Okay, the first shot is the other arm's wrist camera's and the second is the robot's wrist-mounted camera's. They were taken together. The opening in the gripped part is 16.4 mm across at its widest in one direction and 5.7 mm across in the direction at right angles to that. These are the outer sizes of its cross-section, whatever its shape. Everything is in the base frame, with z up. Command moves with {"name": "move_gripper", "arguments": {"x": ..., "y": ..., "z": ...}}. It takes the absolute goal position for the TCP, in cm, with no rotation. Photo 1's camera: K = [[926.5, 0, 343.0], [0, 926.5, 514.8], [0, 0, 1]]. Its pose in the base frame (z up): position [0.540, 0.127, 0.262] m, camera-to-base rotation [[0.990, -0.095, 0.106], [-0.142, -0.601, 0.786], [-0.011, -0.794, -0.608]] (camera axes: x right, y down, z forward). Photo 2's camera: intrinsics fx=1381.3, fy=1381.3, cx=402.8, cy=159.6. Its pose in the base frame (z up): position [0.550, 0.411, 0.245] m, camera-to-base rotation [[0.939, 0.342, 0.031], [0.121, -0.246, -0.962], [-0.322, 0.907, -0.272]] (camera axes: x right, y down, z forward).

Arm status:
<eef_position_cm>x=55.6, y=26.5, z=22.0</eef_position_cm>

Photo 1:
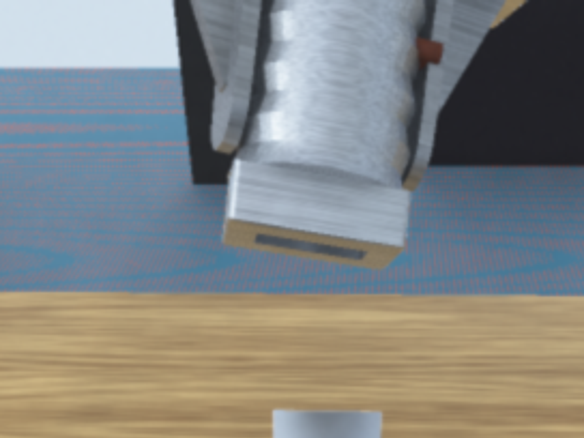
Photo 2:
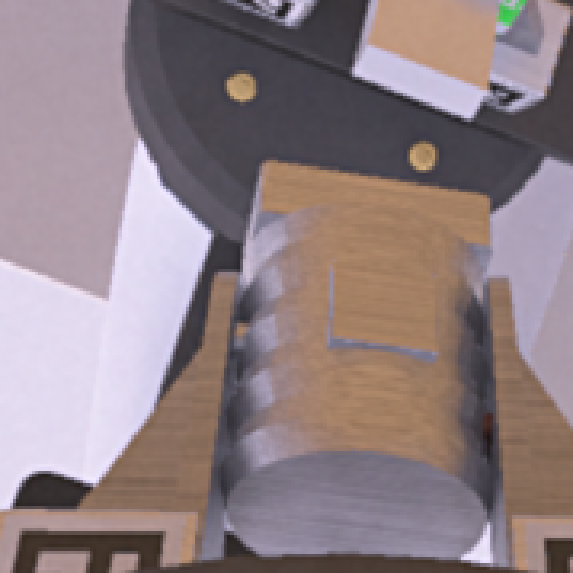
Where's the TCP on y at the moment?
26.5

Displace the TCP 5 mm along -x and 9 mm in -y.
{"name": "move_gripper", "arguments": {"x": 55.1, "y": 25.6, "z": 22.0}}
